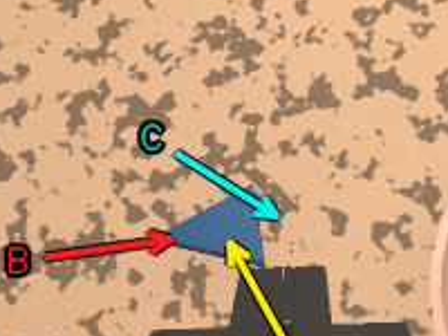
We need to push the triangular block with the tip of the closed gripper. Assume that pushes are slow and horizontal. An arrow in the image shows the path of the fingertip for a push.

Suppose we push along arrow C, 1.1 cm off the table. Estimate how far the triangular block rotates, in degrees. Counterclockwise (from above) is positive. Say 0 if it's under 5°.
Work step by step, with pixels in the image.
The push goes from [177, 154] to [275, 215].
In the image, it goes mostly right.
The center of mass is at [225, 231].
The push's line passes above the center of mass.
Pushing right, above the center of mass, turns it clockwise.
Answer: -42
